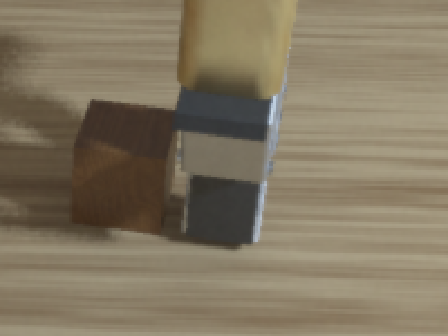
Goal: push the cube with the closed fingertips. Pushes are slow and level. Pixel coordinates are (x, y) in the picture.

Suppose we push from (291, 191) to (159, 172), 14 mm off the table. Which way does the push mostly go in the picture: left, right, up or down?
left

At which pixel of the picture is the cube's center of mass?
(125, 166)

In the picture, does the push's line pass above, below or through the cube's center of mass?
Through it

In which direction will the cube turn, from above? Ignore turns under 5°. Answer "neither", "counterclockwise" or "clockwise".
neither
